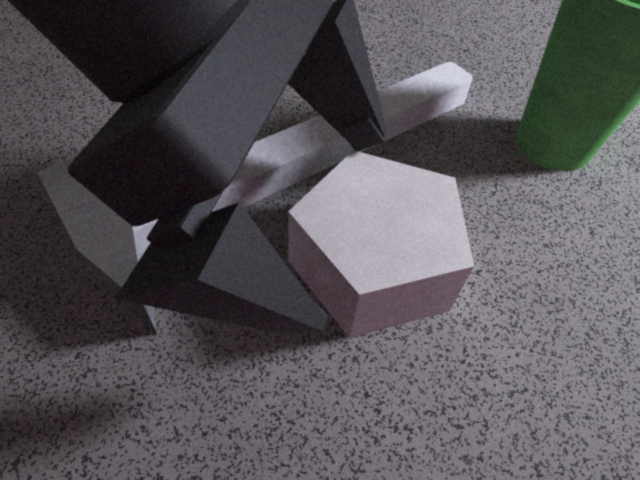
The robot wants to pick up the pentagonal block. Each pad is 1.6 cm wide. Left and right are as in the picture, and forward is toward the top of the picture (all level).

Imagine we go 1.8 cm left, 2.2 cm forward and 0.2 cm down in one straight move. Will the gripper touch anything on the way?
No.
